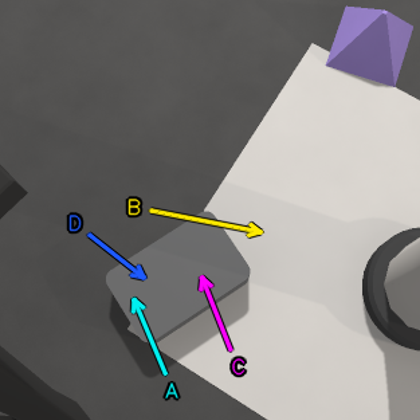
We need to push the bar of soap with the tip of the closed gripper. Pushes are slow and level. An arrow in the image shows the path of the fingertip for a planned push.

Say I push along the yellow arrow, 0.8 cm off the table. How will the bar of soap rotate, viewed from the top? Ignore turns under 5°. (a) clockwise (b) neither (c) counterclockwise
a

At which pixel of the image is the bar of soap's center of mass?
(179, 277)

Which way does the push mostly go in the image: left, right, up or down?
right
